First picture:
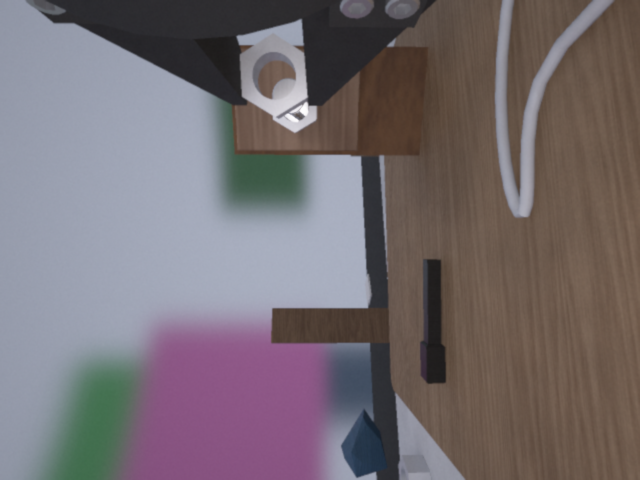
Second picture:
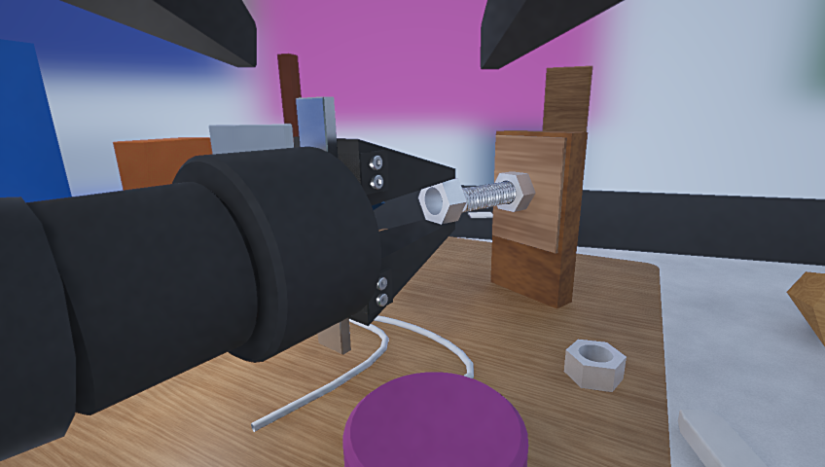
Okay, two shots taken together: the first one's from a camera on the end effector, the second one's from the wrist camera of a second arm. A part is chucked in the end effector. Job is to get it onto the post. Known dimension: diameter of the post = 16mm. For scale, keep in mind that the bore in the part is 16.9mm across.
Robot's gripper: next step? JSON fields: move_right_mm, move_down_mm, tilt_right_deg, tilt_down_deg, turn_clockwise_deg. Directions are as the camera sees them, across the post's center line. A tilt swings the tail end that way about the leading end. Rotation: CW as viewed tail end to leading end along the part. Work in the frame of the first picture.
{"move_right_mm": 3.8, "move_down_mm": 4.1, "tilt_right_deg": 0, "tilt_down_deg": 0, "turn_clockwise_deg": 0}
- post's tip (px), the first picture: (289, 96)
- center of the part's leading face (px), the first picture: (277, 82)
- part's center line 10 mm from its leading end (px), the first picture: (275, 78)
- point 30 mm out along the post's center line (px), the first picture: (283, 85)
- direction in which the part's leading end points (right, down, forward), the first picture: [-0.02, -0.28, 0.96]
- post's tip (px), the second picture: (459, 200)
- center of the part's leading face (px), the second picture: (450, 198)
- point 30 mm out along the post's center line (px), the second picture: (422, 207)
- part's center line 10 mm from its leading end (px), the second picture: (438, 200)
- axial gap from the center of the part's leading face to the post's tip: 11.3 mm
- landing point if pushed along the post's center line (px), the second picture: (464, 195)
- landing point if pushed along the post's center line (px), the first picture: (280, 86)

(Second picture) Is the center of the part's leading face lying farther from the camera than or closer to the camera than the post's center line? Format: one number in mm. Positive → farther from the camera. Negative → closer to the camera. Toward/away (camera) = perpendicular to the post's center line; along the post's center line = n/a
-4.9

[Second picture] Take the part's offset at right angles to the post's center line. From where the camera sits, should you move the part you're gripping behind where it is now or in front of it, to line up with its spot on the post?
Behind
